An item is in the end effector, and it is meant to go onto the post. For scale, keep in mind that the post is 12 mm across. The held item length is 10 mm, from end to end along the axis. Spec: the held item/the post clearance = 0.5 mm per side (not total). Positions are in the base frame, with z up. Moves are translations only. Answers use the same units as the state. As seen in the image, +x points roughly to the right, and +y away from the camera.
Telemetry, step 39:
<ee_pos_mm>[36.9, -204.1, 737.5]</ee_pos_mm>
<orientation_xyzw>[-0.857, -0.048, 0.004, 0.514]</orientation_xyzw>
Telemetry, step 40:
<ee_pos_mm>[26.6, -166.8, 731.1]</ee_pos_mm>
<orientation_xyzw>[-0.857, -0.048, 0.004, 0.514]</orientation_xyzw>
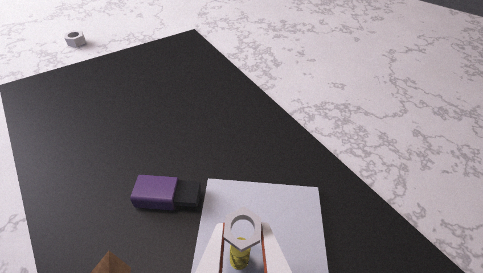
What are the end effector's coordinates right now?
[26.6, -166.8, 731.1]
